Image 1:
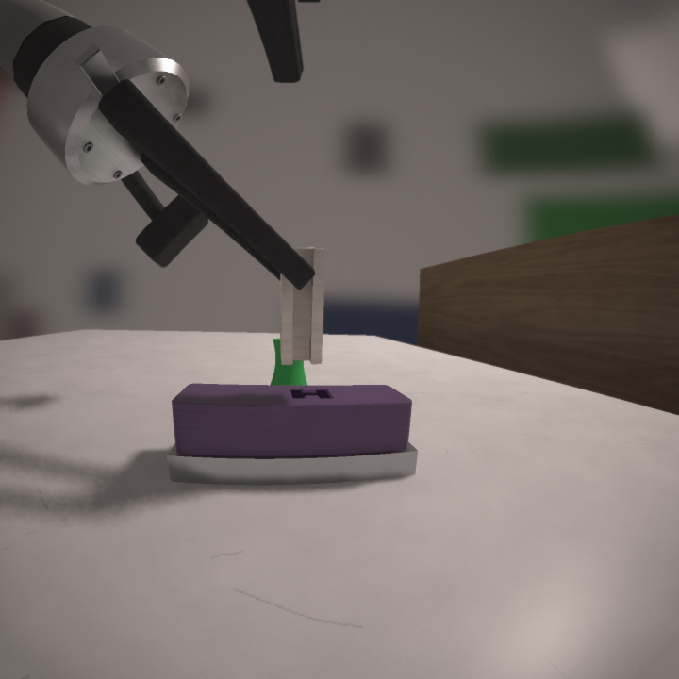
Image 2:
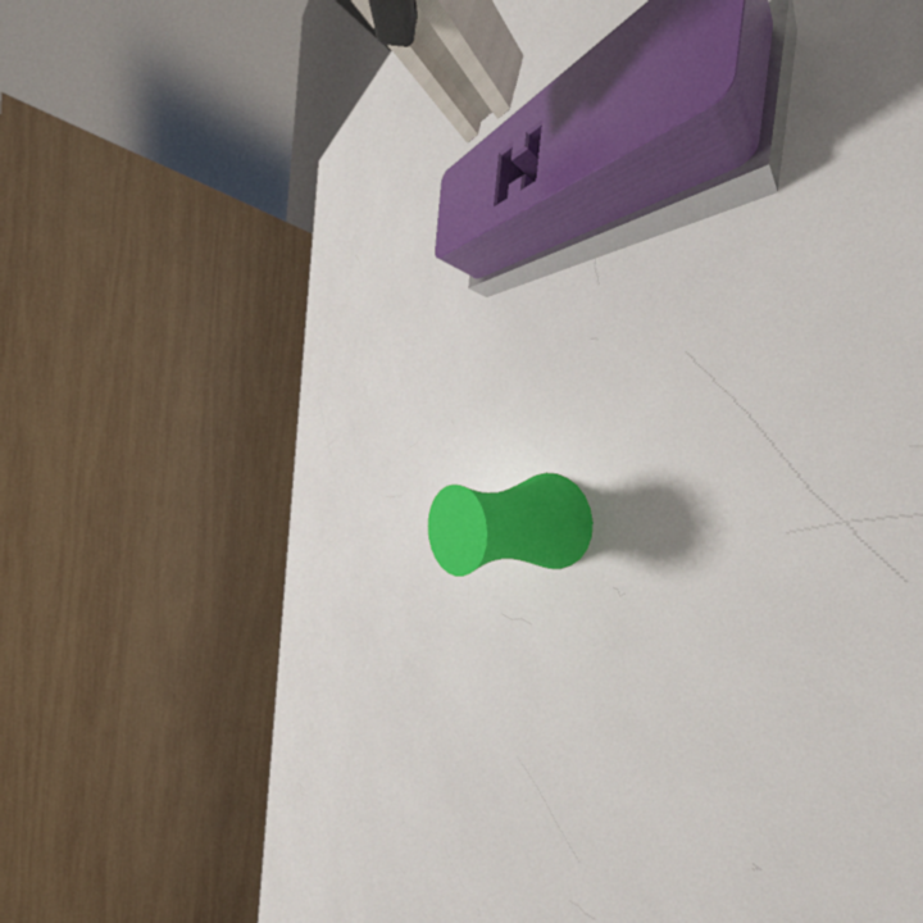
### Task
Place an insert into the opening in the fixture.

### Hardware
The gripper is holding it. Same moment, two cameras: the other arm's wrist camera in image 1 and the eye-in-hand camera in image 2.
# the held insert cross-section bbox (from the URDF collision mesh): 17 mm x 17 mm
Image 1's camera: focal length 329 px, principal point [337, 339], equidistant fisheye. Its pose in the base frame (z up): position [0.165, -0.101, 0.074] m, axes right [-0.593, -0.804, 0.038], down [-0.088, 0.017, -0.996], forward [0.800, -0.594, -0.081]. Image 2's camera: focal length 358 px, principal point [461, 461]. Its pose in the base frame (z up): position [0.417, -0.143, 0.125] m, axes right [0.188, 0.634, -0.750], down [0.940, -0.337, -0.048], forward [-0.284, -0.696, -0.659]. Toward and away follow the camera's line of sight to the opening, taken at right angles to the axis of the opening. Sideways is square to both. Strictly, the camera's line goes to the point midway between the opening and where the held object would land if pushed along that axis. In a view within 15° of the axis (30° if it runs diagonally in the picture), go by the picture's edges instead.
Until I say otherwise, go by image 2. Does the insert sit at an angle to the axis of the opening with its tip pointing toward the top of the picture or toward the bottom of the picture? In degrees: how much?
Down, 9 deg
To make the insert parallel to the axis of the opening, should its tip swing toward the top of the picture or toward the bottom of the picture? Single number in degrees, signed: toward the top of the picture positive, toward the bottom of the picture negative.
9
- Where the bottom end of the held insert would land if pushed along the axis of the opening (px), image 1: [299, 395]
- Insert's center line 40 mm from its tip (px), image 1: [301, 267]
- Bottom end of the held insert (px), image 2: [494, 102]
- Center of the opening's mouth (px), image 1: [310, 393]
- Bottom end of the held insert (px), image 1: [300, 358]
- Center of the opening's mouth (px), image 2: [516, 165]
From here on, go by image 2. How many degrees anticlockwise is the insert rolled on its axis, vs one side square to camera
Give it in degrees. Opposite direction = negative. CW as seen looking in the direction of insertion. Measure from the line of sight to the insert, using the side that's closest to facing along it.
-35
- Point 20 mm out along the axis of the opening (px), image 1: [311, 351]
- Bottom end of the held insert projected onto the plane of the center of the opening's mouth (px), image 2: [531, 140]
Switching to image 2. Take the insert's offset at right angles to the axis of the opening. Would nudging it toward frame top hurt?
Yes
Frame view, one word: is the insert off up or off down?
up
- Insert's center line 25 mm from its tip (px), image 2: [430, 9]
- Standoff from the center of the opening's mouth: 1.7 cm
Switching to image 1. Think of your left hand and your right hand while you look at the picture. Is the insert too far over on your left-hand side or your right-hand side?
It's too far over on the left-hand side.
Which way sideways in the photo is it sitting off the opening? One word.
left
